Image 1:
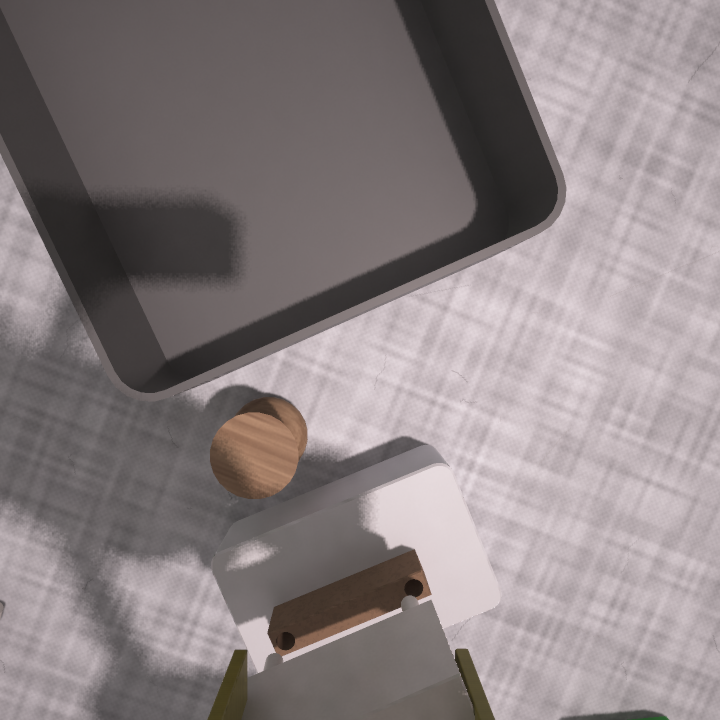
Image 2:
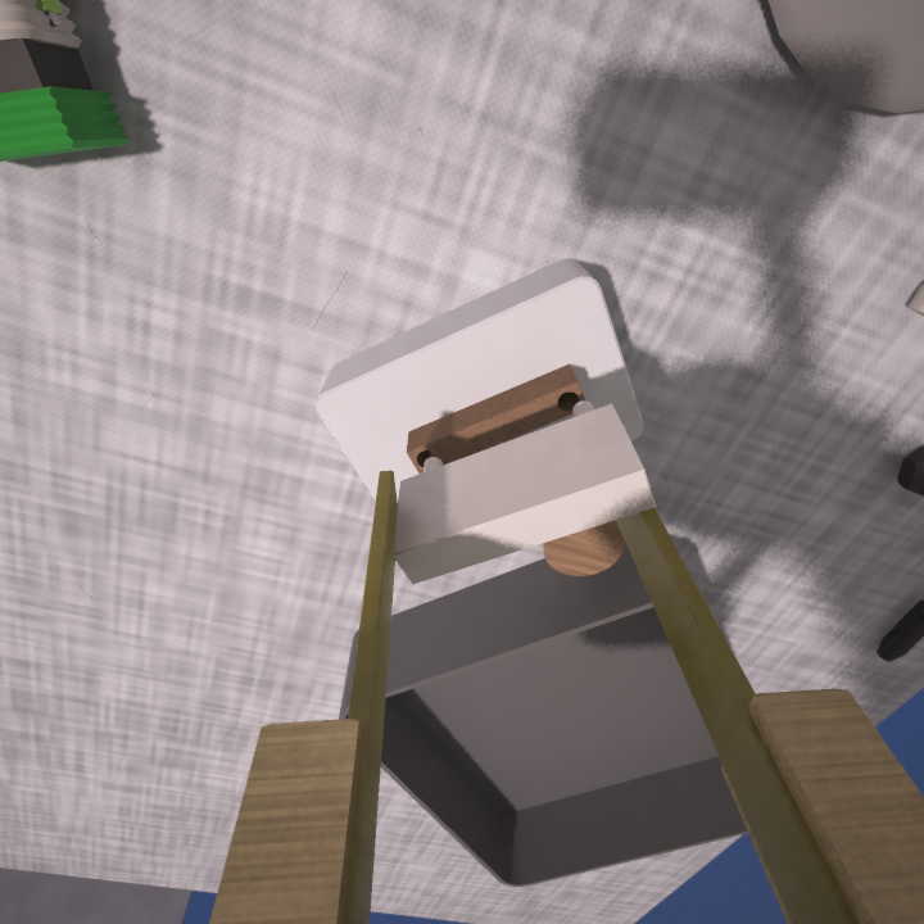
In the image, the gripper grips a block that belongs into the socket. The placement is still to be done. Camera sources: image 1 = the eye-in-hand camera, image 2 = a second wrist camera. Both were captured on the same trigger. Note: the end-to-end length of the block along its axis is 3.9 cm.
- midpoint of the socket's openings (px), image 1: (349, 614)
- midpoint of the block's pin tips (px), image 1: (342, 631)
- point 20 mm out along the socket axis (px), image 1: (350, 664)
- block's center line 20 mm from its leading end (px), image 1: (343, 683)
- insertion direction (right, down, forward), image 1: [-0.03, -0.05, 1.00]
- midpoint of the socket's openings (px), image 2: (495, 431)
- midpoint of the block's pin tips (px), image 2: (505, 436)
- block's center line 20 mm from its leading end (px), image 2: (512, 480)
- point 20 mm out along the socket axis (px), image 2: (502, 469)
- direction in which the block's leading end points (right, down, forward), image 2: [0.00, -0.56, 0.83]
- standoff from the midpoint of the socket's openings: 6 mm
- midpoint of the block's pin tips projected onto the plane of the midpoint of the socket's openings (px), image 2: (503, 427)
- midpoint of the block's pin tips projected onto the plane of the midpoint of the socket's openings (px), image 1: (342, 618)
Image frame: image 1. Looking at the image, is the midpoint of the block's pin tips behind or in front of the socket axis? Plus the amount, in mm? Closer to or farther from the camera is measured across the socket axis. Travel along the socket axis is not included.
1 mm behind
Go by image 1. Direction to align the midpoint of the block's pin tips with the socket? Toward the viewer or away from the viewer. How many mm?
1 mm toward
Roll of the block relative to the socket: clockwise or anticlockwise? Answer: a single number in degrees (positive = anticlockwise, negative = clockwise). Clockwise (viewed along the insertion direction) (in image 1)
-0.7
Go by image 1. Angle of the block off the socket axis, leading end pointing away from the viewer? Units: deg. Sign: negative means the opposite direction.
3.0
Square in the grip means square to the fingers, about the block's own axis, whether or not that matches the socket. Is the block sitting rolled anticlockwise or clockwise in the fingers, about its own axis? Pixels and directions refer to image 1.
anticlockwise
